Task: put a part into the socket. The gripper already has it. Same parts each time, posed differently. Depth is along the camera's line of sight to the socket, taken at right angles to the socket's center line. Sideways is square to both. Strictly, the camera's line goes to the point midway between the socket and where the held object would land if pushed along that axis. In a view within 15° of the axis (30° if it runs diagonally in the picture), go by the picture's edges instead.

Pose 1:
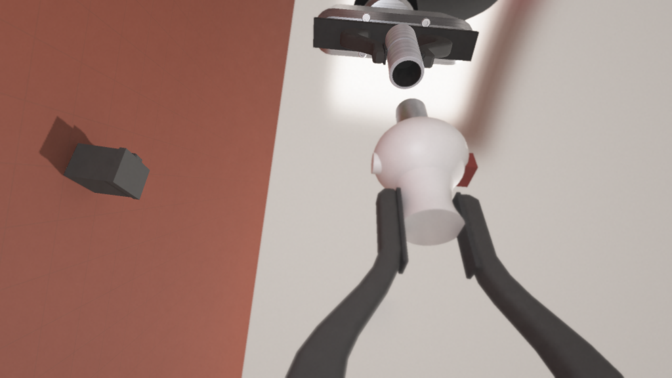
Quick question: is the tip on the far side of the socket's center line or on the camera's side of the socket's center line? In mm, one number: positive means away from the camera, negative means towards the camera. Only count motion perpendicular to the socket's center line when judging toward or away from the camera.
1
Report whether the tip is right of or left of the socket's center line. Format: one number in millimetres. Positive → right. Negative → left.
-1
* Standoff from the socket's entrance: 22 mm

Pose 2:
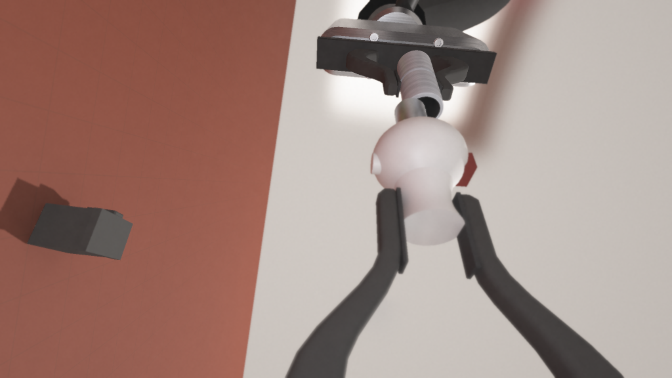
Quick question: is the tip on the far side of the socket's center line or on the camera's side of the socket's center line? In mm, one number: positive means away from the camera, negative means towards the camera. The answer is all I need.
-2
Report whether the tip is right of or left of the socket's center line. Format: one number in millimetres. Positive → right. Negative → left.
-5
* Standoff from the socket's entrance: 0 mm

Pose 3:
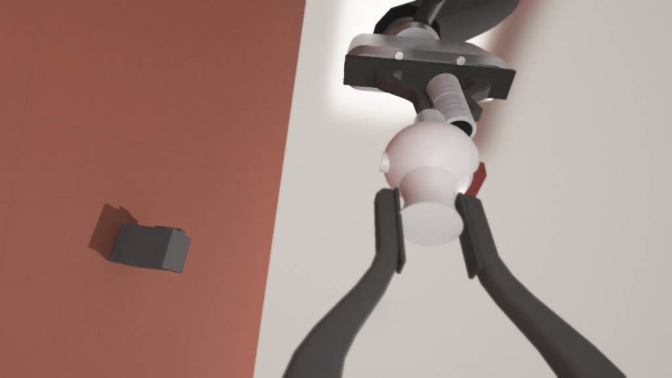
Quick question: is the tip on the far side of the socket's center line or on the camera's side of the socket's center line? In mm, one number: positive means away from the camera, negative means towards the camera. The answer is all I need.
-11
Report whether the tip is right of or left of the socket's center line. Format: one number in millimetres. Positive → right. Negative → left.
-8
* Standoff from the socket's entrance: 2 mm

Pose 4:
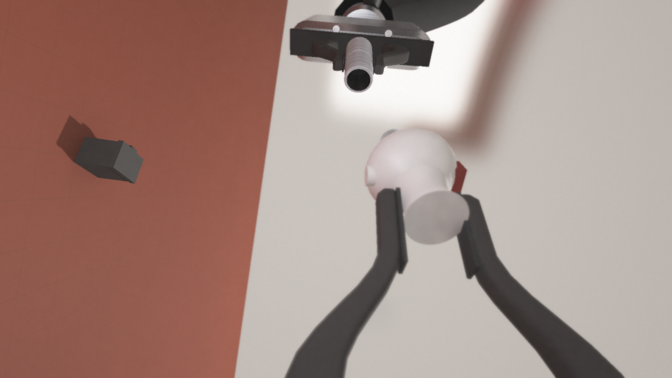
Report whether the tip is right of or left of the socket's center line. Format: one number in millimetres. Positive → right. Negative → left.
13
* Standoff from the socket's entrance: 44 mm

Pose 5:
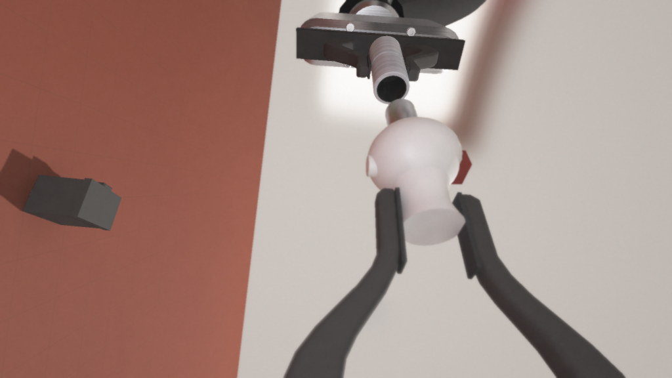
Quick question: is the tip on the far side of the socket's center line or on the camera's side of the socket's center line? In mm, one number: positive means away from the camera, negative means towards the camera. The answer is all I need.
1
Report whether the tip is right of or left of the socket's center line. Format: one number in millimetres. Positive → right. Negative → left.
1
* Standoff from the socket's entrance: 14 mm
